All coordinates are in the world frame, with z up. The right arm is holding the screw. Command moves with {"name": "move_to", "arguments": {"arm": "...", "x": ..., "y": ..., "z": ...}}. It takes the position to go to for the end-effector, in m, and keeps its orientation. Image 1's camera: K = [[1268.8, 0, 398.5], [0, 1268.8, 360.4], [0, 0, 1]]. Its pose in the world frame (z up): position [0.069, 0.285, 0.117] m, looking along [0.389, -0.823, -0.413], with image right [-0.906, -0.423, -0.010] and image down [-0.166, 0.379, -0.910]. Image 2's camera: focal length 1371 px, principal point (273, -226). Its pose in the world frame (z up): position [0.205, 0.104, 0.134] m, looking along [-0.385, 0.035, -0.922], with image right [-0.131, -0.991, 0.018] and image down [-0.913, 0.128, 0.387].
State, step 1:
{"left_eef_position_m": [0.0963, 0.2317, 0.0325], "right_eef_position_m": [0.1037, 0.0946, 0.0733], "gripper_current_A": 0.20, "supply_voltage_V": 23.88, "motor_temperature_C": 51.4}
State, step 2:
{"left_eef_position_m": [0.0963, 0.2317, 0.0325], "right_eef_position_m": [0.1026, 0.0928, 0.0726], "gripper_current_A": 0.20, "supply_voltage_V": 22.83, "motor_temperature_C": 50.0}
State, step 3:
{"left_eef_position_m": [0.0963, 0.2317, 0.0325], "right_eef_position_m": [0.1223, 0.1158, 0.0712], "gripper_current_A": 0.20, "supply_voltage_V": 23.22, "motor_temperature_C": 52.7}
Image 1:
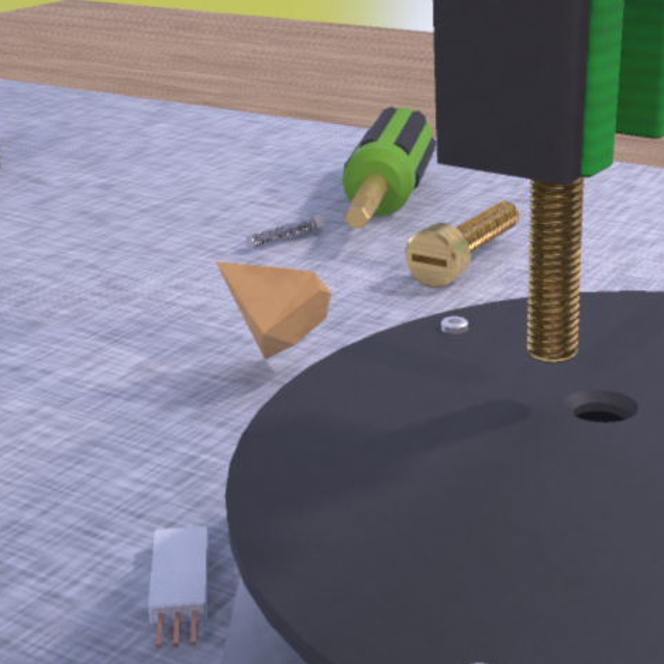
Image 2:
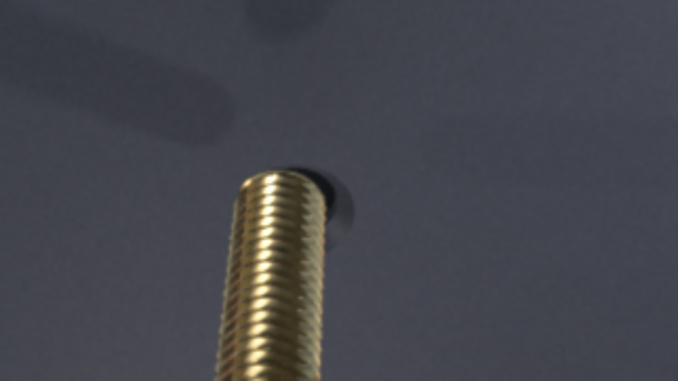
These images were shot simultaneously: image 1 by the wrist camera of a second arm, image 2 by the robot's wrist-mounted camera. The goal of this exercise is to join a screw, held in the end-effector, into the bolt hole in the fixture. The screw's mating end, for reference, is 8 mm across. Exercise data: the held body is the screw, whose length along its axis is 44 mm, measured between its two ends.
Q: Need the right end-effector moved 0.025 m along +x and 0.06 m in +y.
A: {"name": "move_to", "arguments": {"arm": "right", "x": 0.1473, "y": 0.1758, "z": 0.0712}}
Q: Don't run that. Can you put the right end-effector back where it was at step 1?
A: {"name": "move_to", "arguments": {"arm": "right", "x": 0.1037, "y": 0.0946, "z": 0.0733}}
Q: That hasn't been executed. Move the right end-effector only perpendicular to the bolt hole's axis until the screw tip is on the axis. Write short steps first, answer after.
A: Now at [0.1223, 0.1158, 0.0712]
Move by [-0.0081, -0.0005, 0.0000]
x: 0.1223 - 0.0081 = 0.1142
y: 0.1158 - 0.0005 = 0.1153
z: 0.0712 + 0.0000 = 0.0712
=> {"name": "move_to", "arguments": {"arm": "right", "x": 0.1142, "y": 0.1153, "z": 0.0712}}
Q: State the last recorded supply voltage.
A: 23.22 V
